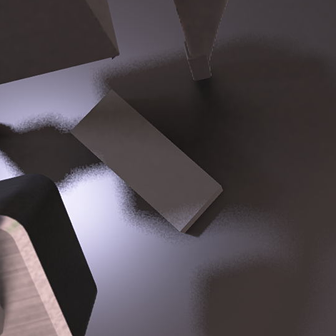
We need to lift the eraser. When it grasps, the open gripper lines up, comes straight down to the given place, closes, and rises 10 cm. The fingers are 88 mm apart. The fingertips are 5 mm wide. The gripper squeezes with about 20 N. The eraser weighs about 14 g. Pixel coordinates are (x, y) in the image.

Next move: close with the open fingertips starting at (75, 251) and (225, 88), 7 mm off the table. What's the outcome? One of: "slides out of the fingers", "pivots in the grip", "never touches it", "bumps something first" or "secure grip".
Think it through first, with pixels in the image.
Way in: clear.
The fingers overlap it by 6 mm from their tips.
Width at the pads: 22 mm
Once gripped, the pads press on it head-on.
Weight: about 14 g
Center of mass: (148, 161), 3 mm horizontally from the middle of where it's gripped
The pads can hold that.
Answer: secure grip
